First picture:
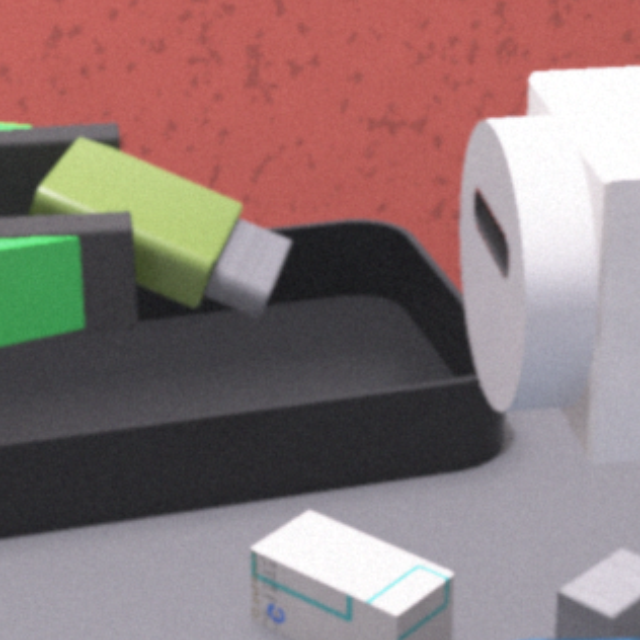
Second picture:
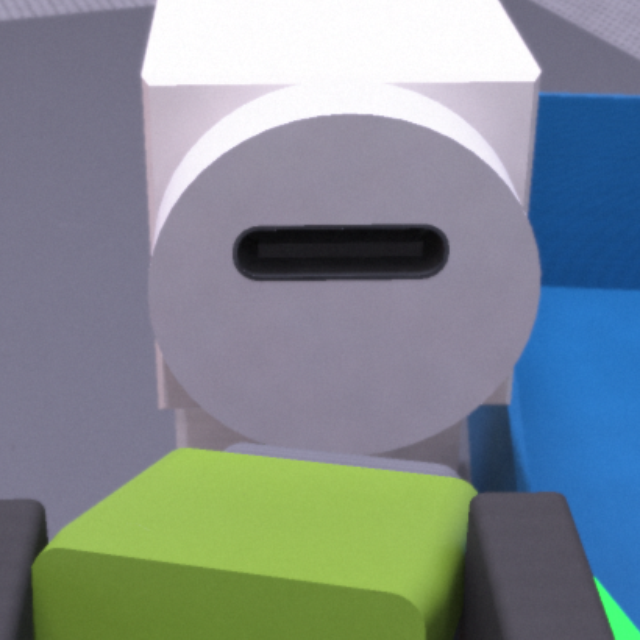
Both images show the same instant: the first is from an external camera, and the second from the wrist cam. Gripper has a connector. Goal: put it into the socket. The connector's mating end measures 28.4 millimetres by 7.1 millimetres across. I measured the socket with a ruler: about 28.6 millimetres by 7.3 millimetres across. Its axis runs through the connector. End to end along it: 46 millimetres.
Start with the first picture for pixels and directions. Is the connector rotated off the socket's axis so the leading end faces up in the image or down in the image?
Down
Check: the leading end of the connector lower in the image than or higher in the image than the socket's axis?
Lower
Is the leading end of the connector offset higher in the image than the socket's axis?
No
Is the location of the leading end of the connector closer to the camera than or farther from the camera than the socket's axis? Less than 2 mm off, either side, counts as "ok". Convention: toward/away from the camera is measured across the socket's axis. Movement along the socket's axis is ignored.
Farther
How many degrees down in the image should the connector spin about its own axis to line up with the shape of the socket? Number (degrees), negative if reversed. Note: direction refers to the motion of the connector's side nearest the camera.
0
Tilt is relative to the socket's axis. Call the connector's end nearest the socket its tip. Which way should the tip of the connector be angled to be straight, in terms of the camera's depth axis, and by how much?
Away from the camera, 6°
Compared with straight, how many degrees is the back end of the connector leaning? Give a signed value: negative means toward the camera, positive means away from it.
+6°
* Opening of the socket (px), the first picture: (491, 231)
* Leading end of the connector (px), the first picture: (276, 278)
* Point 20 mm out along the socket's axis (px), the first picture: (385, 238)
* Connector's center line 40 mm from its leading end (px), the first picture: (80, 195)
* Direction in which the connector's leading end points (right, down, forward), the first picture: [0.92, 0.39, 0.01]
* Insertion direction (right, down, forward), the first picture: [0.99, -0.07, 0.10]
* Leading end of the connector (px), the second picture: (338, 483)
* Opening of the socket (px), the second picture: (340, 252)
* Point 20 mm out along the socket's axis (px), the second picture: (351, 327)
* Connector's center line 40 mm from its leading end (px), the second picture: (238, 607)
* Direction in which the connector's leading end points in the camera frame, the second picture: [0.26, -0.06, 0.96]
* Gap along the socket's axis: 40.4 mm
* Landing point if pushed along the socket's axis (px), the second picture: (320, 304)
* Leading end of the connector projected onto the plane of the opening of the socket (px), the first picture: (486, 265)
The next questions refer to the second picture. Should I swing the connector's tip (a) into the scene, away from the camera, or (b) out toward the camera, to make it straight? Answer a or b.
b
